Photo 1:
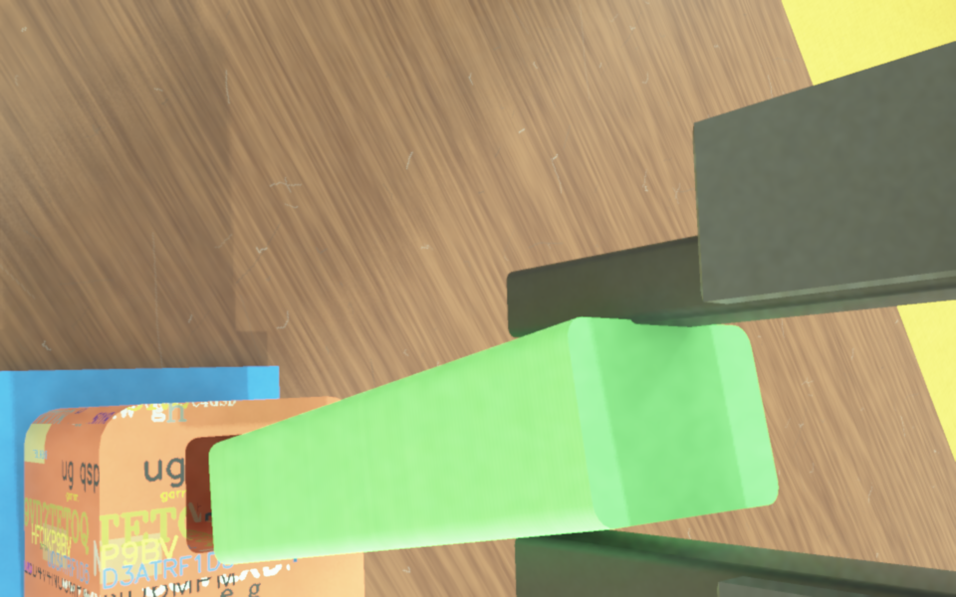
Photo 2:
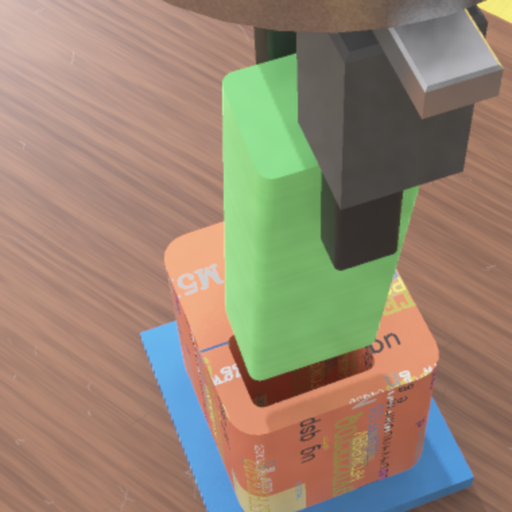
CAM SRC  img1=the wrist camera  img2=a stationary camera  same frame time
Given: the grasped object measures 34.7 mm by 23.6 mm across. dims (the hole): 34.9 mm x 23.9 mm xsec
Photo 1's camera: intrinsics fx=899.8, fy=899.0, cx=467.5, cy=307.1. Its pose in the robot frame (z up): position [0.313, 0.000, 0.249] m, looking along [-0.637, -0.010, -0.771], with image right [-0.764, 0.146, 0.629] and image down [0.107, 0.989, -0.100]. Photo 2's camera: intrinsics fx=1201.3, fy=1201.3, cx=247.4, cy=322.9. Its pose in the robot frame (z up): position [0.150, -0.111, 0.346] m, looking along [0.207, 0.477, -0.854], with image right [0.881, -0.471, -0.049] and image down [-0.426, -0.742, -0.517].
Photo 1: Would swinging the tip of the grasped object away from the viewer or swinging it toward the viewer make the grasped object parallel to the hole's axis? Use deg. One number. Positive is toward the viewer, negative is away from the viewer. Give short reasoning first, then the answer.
Tip at x=292, y=496
50 mm back along its center line: x=432, y=467
If it were straight, that would be at x=438, y=514
The difference has a component of 9.5 px toward the viewer
At about 4.87 px/mm, that's 9.5 / 4.87 = 2.0 mm
Its back end leans asin(2.0 / 50) = 2° that way, so its tip points away from the viewer
Final answer: +2
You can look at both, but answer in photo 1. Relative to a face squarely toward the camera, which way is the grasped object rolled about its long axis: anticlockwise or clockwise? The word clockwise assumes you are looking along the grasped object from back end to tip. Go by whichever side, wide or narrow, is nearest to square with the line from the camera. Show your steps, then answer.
Across its tip, its midline runs from x=287, y=438 to x=296, y=554
Square to the camera, that would run from x=282, y=439 to x=301, y=553
So it's rolled about 6° clockwise
Final answer: clockwise
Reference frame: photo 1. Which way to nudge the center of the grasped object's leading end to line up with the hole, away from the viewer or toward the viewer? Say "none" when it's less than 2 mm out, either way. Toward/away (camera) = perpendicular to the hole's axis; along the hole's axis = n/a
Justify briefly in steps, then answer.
Photo 1: tip at x=292, y=496, hole at x=263, y=487
Photo 2: tip at x=300, y=322, hole at x=300, y=352
Let g be the gap along the axis, d the offset away from photo 1's camera, and s the offset downward in photo 1
s ≈ 0.9 mm
In photo 1 it looks 6.0 mm out along the axis: 0.45 g + 0.89 d = 6.0
In photo 2 it looks 7.7 mm out along the axis: 0.5 g - 0.13 d + 0.86 s = 7.7
Solving: g = 13.8 mm, d = -0.2 mm
Final answer: none
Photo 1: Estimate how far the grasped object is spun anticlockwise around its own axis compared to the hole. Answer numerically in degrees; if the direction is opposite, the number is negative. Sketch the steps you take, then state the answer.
Across its tip, its midline runs from x=287, y=438 to x=296, y=554
Matched to the hole, that would run from x=286, y=438 to x=298, y=554
So it's rolled about 1° clockwise
Final answer: -1
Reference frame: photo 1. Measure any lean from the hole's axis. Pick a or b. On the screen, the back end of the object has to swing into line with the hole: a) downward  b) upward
a
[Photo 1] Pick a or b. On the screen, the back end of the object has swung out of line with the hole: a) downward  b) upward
b
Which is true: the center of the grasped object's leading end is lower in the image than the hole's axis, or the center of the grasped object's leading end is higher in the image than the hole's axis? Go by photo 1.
lower
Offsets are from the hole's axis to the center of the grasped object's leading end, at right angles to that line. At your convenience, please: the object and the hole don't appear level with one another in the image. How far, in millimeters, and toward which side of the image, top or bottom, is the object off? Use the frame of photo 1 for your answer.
Toward the bottom, 0.9 mm
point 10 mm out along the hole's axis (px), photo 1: x=285, y=490
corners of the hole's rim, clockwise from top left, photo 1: x=184, y=438, x=331, y=428, x=334, y=532, x=186, y=555
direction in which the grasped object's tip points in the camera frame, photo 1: [-0.61, 0.25, 0.75]
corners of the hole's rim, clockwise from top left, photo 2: x=224, y=337, x=343, y=296, x=378, y=366, x=255, y=410
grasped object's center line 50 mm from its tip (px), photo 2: x=312, y=233
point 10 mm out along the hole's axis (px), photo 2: x=300, y=333
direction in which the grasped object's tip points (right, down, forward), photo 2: [-0.01, 0.39, 0.92]
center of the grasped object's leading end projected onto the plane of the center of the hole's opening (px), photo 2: x=301, y=349
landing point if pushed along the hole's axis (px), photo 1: x=261, y=492
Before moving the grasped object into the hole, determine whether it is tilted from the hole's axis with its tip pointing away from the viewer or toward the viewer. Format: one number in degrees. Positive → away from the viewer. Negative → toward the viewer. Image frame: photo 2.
+8
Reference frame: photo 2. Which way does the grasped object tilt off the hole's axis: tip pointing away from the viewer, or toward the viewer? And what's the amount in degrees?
away, 8°
